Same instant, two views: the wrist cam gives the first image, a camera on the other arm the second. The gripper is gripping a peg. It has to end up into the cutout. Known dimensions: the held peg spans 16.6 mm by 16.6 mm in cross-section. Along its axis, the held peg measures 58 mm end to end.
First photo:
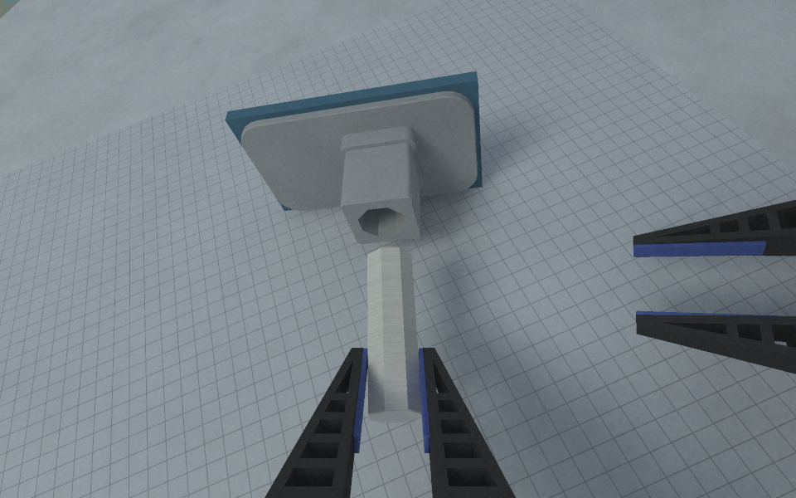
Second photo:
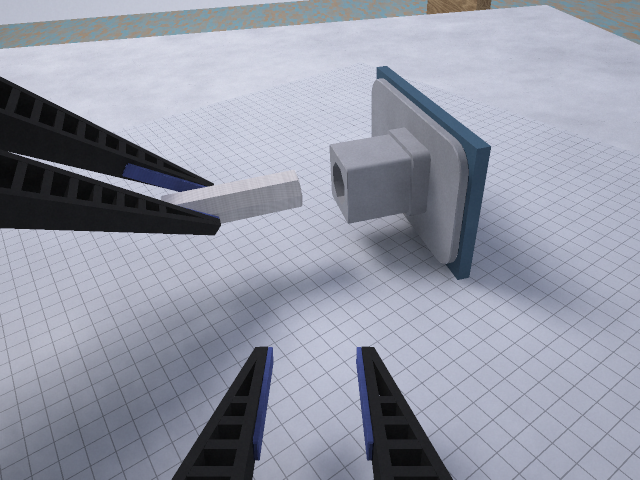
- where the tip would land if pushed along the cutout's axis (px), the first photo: (389, 216)
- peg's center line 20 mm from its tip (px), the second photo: (253, 197)
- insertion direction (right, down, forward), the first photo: [0.00, -0.84, 0.54]
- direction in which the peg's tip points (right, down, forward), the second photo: [0.96, -0.22, 0.20]
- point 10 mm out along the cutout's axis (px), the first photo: (382, 242)
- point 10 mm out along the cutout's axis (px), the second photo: (318, 187)
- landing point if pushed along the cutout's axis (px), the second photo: (340, 180)
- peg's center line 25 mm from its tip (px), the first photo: (391, 318)
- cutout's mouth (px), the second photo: (338, 183)
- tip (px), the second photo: (297, 188)

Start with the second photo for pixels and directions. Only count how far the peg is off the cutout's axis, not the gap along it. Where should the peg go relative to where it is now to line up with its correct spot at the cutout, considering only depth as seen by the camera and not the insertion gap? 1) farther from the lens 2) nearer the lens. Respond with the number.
1

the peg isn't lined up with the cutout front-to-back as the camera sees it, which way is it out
forward, toward the camera
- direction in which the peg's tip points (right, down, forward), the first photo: [-0.04, -0.83, 0.55]

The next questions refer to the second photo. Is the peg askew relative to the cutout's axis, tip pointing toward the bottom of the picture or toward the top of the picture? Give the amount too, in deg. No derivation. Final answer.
up, 1°

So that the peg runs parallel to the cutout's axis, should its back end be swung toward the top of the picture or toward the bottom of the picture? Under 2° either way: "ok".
ok
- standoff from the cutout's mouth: 20.2 mm

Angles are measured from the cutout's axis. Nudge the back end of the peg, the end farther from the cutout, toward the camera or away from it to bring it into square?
Away from it

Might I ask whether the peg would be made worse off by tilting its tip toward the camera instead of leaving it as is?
No
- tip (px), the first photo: (389, 258)
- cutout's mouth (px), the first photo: (382, 222)

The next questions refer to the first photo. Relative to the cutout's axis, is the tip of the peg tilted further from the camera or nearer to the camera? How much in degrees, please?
0°

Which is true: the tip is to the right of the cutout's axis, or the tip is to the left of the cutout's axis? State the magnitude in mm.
right, 2.9 mm

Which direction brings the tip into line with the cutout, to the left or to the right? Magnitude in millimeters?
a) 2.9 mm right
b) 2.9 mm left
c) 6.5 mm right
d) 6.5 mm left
b
